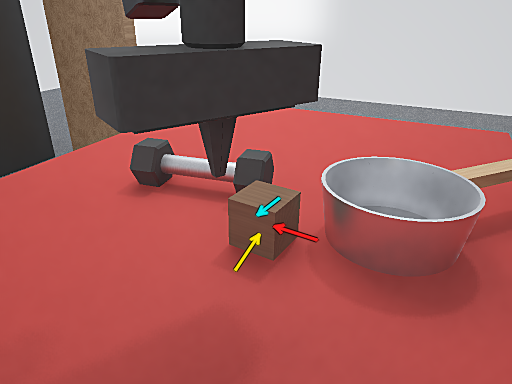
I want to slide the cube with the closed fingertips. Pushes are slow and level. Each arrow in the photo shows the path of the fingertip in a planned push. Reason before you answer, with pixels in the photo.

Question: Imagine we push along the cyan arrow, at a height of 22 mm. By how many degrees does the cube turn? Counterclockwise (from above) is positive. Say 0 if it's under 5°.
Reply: Center of mass: (264, 218)
Path: (278, 198) to (257, 214)
Looking along the push, its line passes 12 mm right of the center of mass.
Pushing on the right turns it counterclockwise.
Answer: 23
